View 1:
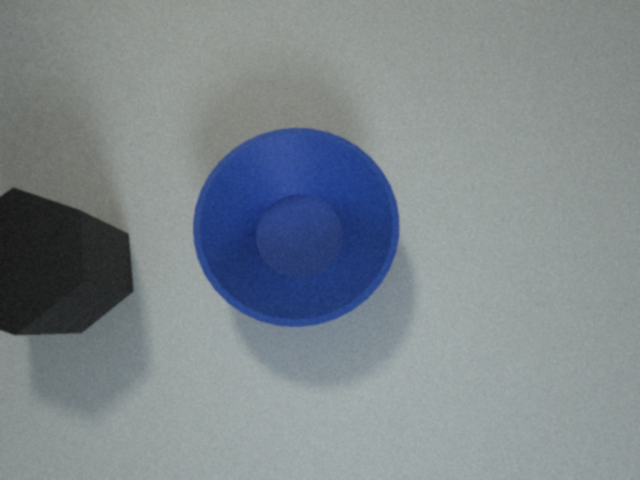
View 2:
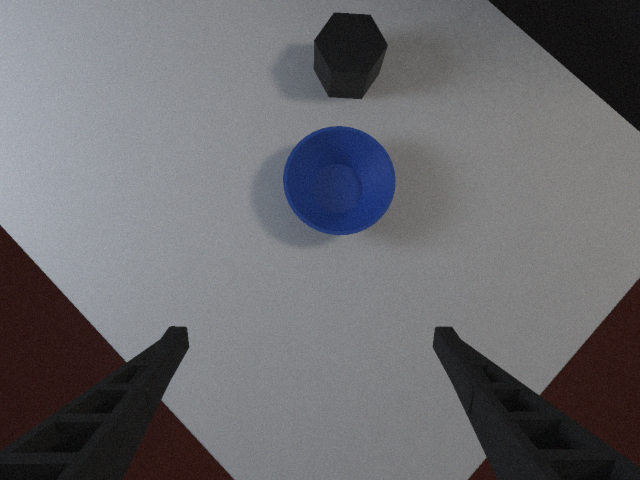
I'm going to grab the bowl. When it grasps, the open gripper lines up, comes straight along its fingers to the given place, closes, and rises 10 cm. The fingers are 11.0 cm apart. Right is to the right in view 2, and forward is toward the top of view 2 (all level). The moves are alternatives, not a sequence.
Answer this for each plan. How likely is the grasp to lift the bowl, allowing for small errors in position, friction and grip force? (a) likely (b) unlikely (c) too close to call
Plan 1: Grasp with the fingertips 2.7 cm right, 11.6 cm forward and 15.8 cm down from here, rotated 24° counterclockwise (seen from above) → a
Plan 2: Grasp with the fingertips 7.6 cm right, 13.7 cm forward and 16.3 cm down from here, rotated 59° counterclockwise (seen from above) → b
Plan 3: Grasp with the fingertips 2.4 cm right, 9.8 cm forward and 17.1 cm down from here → c
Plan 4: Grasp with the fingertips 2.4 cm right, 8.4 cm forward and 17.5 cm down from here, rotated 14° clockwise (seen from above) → b
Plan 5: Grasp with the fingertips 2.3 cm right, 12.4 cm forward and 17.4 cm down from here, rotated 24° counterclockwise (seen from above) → a
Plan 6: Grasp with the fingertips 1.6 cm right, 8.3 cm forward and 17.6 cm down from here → b
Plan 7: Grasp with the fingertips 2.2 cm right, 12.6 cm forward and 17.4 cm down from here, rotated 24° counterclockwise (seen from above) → a
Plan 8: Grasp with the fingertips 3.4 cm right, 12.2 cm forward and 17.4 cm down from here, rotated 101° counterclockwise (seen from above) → a
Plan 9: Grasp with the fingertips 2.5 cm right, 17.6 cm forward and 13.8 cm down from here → b
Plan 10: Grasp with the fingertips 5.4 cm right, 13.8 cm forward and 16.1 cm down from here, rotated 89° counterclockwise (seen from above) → b
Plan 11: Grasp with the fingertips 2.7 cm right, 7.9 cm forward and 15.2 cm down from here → b
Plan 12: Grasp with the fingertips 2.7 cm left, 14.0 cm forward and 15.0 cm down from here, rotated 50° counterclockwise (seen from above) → b
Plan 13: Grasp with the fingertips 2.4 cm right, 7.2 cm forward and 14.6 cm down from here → b
